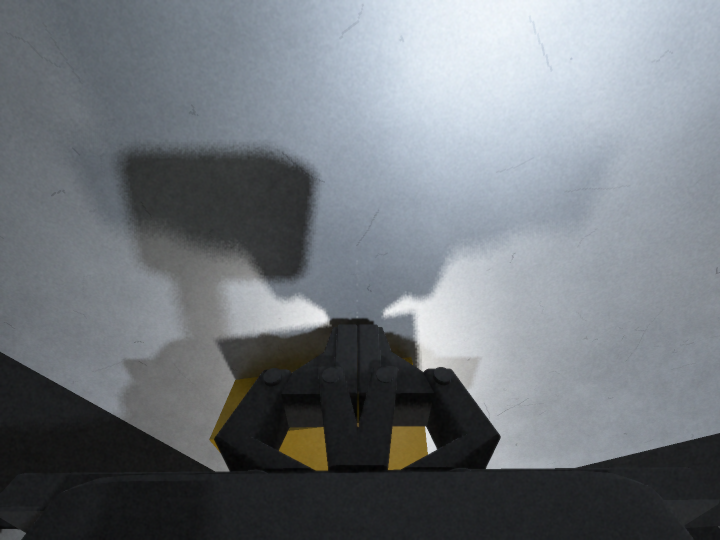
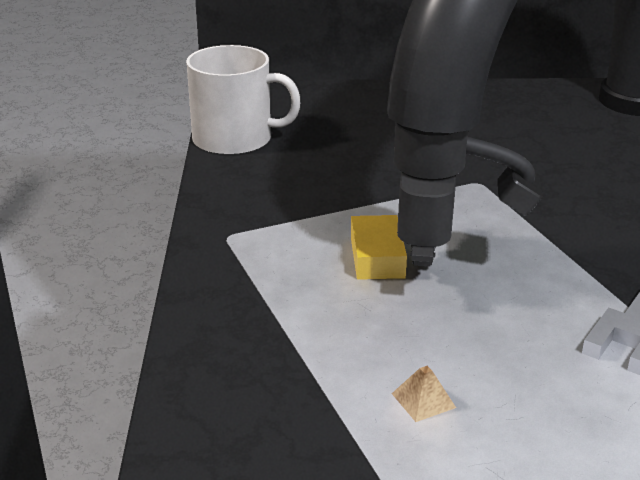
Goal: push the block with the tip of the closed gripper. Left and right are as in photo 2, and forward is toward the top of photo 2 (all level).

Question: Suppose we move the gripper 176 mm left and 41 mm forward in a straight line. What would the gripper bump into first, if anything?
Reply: The block
